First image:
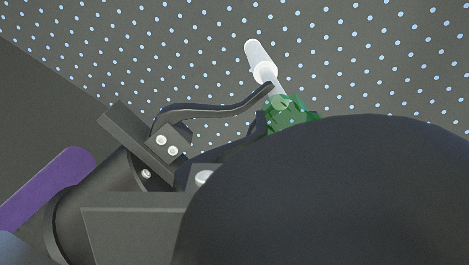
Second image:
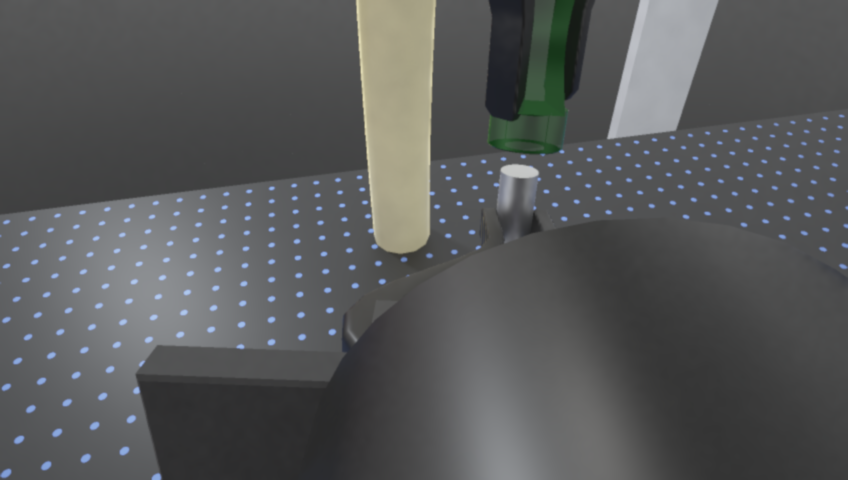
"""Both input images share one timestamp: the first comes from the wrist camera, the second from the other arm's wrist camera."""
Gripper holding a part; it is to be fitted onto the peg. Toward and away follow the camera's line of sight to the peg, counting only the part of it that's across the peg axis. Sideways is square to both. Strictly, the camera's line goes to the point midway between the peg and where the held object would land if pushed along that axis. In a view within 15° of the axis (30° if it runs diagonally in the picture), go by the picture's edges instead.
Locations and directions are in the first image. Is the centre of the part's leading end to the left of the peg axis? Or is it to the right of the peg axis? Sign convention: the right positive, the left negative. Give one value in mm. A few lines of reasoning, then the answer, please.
Leading end at x=277, y=110, peg at x=280, y=102
Gap along the axis ≈ 6.7 mm
Pushed straight on, it lands at x=275, y=105
Its miss has a component of 6.1 px to the left
Scale that way ≈ 2.16 px/mm
Offset = 6.1 / 2.16 = 2.8 mm
Answer: -2.8
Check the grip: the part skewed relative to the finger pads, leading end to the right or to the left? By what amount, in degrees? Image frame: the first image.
7° left
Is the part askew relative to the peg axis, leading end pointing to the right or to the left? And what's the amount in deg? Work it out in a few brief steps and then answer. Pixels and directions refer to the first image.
Leading end at x=277, y=110
10 mm back along its center line: x=283, y=117
If it were straight, that would be at x=281, y=119
The difference has a component of 2.4 px to the right
At about 2.41 px/mm, that's 2.4 / 2.41 = 1.0 mm
Its back end leans asin(1.0 / 10) = 6° that way, so its leading end points to the left
Answer: 6° left
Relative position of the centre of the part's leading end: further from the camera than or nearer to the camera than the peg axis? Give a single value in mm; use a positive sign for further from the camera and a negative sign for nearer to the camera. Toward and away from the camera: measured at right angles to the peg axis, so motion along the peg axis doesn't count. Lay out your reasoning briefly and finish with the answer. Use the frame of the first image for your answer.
The first image: leading end at x=277, y=110, peg at x=280, y=102
The second image: leading end at x=524, y=146, peg at x=519, y=171
Let g be the gap along the axis, d the offset away from the first image's camera, and s the offset to the right in the first image
s ≈ -2.8 mm
In the first image it looks 2.8 mm out along the axis: 0.37 g + 0.93 d + 0.02 s = 2.8
In the second image it looks 5.3 mm out along the axis: 0.94 g - 0.02 d + 0.34 s = 5.3
Solving: g = 6.7 mm, d = 0.4 mm
Answer: 0.4
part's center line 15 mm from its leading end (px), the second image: x=533, y=72
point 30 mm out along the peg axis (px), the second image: x=537, y=26
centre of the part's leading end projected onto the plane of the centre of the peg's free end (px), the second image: x=520, y=175
